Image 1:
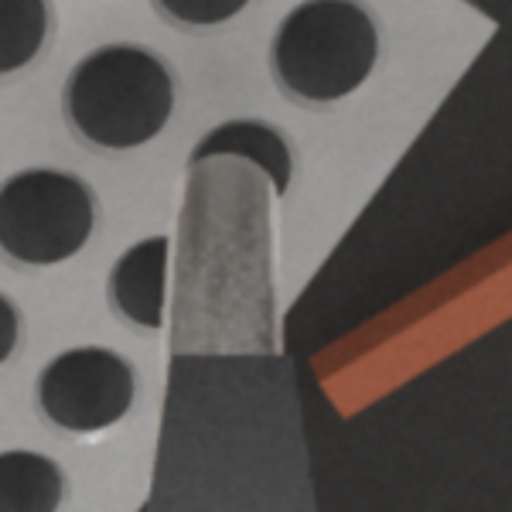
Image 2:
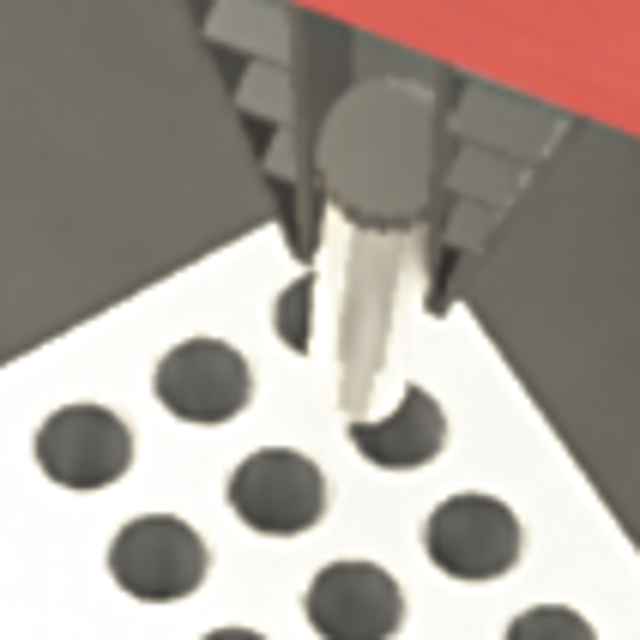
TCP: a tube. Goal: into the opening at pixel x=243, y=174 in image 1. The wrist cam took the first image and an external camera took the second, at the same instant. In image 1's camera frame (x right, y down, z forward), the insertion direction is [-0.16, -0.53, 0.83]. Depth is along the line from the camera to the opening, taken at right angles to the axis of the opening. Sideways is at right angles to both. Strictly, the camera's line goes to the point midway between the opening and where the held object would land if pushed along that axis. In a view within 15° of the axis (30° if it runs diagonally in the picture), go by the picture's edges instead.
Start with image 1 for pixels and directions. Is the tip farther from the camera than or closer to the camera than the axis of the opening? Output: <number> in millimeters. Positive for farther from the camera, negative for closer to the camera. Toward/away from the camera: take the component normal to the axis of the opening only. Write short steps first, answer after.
Image 1: tip at (224,199), opening at (243,174)
Image 2: tip at (357,378), opening at (398,420)
Let g be the gap along the axis, d the offset away from image 1's camera, and s the offset to the right in image 1
s ≈ -3.2 mm
In image 1 it looks 1.5 mm out along the axis: 0.42 g + 0.91 d + 0.02 s = 1.5
In image 2 it looks -6.0 mm across the axis (right is positive): 0.98 d - 0.2 s = -6.0
Solving: g = 18.4 mm, d = -6.8 mm
=> -6.8
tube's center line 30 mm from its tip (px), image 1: (222,329)
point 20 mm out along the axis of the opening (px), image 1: (275,242)
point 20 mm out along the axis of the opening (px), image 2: (414,349)
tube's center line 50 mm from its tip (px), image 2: (375,253)
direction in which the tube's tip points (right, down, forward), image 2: [0.03, 0.12, 0.99]
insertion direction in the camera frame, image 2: [-0.02, 0.29, 0.96]
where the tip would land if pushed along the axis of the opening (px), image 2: (344,441)
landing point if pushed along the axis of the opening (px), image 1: (198,138)
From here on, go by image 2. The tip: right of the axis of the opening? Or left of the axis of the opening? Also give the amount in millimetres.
left, 6.1 mm
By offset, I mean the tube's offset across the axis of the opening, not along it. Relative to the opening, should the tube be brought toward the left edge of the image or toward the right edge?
It should be brought toward the right edge.
